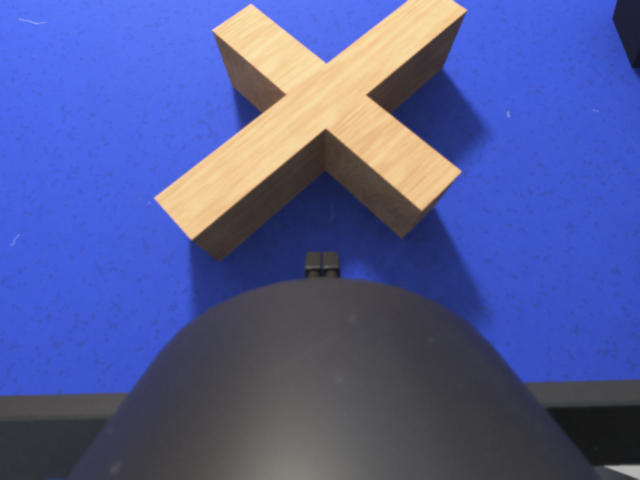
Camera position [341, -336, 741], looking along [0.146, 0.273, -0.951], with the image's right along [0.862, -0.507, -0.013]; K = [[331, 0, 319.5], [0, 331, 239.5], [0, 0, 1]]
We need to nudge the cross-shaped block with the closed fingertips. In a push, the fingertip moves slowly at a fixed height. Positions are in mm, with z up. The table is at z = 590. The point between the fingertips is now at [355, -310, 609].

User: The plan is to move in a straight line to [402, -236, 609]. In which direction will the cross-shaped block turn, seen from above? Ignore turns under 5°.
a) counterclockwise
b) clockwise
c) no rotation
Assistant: c

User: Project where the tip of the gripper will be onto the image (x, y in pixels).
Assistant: [327, 95]

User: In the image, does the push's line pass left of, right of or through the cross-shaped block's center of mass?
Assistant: Through it
